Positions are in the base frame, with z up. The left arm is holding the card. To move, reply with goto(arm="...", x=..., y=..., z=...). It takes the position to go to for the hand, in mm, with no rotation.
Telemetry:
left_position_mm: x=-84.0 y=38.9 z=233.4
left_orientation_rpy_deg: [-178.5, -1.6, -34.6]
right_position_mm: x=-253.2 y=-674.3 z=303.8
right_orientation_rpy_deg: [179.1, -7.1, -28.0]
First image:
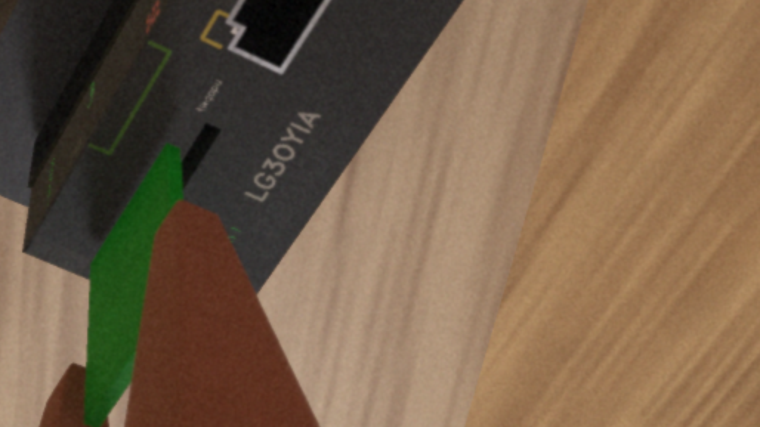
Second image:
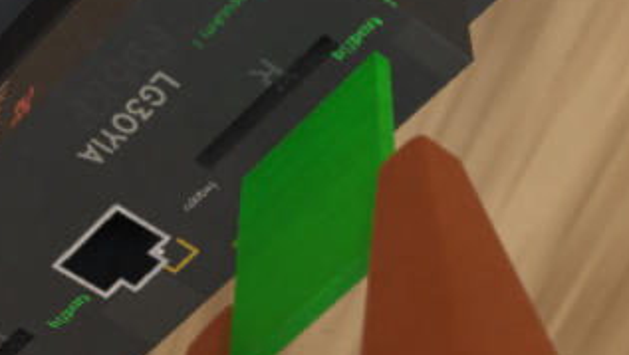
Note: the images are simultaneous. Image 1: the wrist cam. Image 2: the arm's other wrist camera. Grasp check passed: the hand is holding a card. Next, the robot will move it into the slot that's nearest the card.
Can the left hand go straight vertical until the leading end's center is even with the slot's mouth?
goto(arm="left", x=-84.0, y=38.9, z=230.7)

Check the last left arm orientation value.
[-178.5, -1.6, -34.6]

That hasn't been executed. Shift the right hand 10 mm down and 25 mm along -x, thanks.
goto(arm="right", x=-278.2, y=-674.3, z=293.8)
